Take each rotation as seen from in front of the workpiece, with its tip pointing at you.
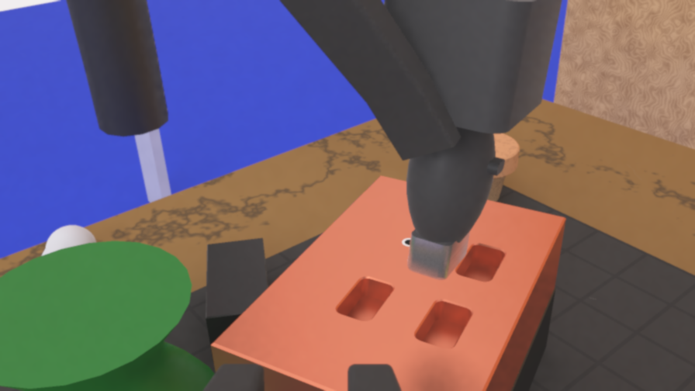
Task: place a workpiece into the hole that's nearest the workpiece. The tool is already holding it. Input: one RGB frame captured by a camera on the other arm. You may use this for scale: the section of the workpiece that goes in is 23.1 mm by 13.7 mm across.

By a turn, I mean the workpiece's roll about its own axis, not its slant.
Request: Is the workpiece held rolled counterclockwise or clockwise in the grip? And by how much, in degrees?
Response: 0.5° counterclockwise
